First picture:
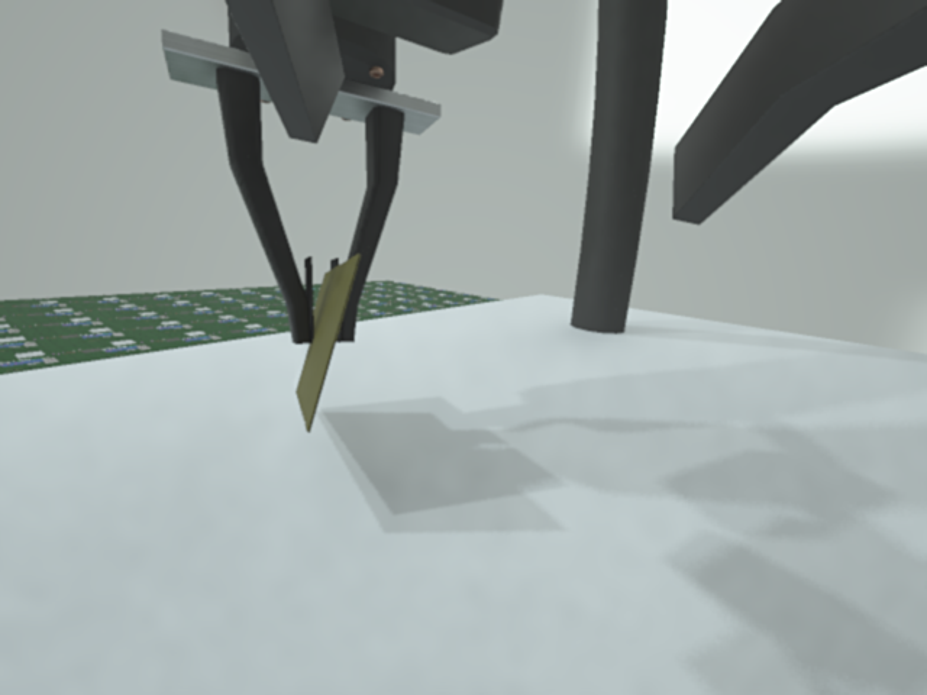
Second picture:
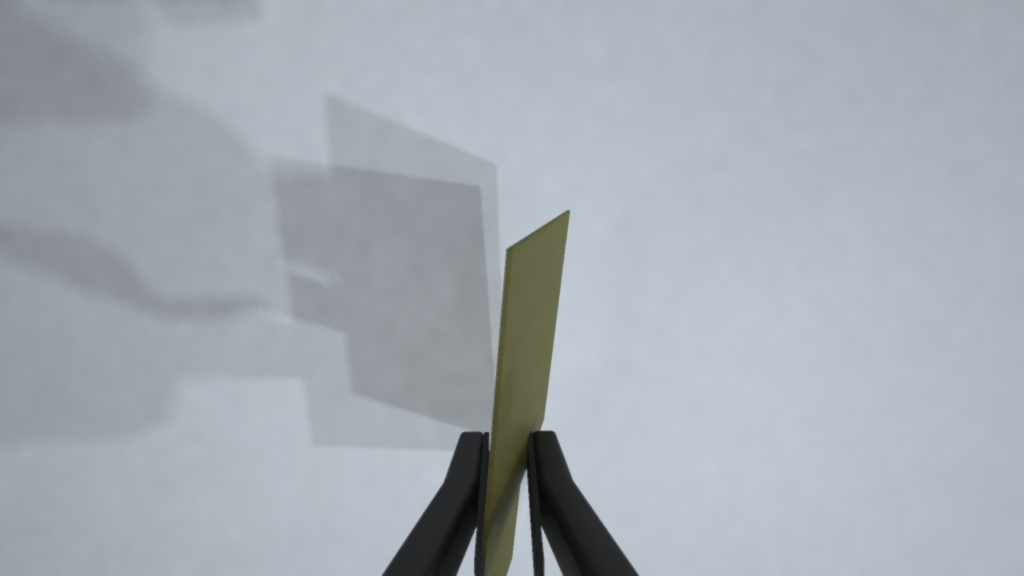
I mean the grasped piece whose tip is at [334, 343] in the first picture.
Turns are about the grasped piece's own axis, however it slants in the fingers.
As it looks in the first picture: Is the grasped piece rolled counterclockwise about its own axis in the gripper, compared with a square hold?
No
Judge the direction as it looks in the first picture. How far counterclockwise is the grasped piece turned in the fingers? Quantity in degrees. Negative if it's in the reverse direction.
-17
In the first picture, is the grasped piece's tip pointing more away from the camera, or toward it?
Toward
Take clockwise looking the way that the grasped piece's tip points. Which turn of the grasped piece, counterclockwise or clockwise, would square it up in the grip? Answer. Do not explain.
Clockwise
